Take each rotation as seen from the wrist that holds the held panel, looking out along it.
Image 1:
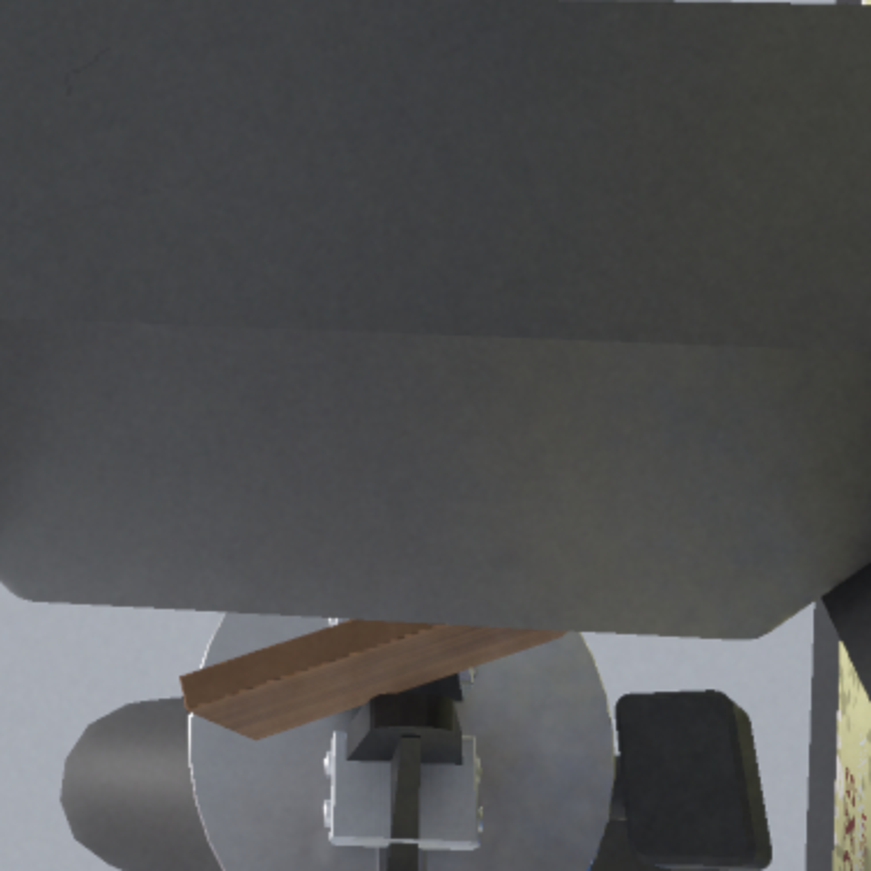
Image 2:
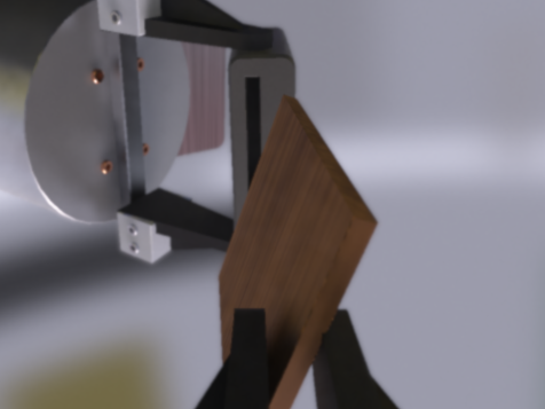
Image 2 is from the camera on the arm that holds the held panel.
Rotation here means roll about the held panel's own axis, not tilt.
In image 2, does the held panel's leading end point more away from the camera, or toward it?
away
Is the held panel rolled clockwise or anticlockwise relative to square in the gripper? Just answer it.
clockwise
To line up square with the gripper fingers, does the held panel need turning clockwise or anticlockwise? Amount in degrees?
19° anticlockwise
